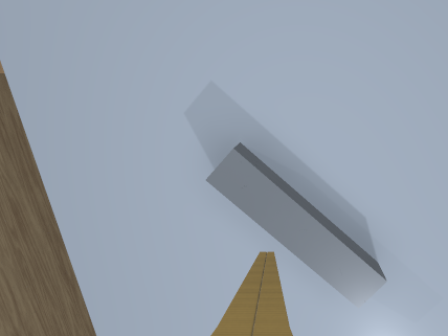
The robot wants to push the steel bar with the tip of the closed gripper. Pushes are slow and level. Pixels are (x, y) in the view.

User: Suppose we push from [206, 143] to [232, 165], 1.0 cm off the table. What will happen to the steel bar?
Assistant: It slides along with almost no turn.
